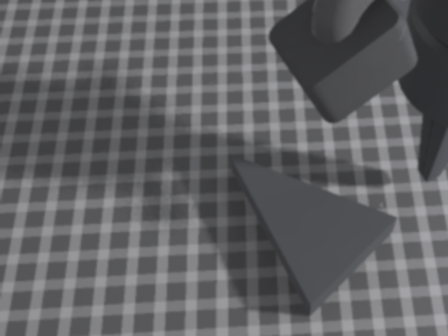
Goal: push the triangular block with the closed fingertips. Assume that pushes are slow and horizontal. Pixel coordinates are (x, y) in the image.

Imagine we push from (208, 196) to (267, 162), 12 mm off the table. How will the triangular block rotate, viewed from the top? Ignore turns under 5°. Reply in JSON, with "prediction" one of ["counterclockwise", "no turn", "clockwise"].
{"prediction": "clockwise"}
